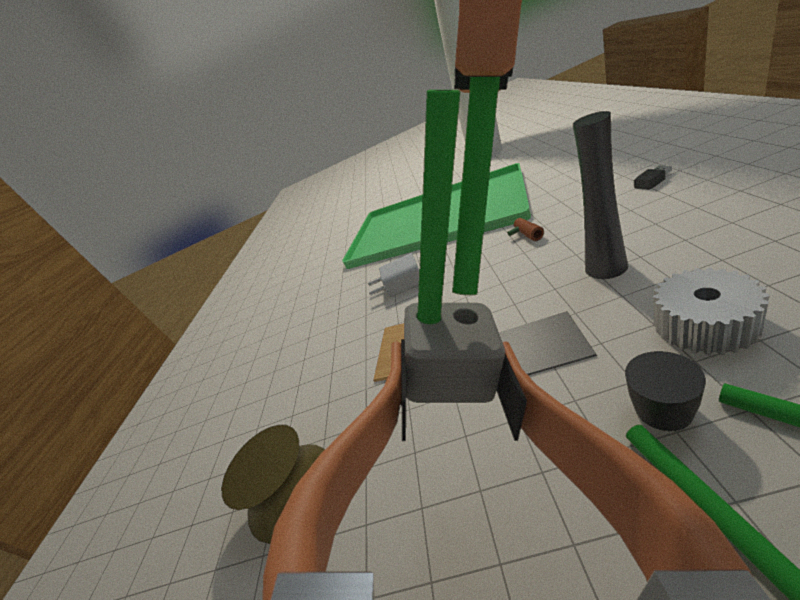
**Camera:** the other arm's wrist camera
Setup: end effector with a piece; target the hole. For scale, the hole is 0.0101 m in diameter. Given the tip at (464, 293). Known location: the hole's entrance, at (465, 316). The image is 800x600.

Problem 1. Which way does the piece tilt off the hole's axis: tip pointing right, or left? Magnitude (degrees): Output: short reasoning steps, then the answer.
Tip at (464, 293)
50 mm back along its center line: (478, 148)
If it were straight, that would be at (483, 148)
The difference has a component of 5.6 px left
At about 3.23 px/mm, that's 5.6 / 3.23 = 1.7 mm
Its back end leans asin(1.7 / 50) = 2° that way, so its tip points right
So: right, 2 deg

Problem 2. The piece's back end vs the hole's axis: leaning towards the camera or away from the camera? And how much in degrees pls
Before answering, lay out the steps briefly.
If it were straight, the piece would be seen about 58° from end-on
It's seen about 80° from end-on
Its back end leans 80 - 58 = 22° away from the camera, so its tip points towards the camera
So: away, 22 deg

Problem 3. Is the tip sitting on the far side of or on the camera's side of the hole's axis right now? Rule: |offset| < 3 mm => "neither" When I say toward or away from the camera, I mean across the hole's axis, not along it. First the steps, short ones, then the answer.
Tip at (464, 293), hole at (465, 316)
Gap along the axis ≈ 13.4 mm
Pushed straight in, it lands at (460, 321)
Its miss has a component of 6.5 px towards the camera
Scale that way ≈ 1.51 px/mm
Offset = 6.5 / 1.51 = 4.3 mm
So: camera's side
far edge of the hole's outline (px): (466, 309)
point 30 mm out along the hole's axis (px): (475, 247)
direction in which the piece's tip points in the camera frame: [-0.06, 0.98, 0.20]
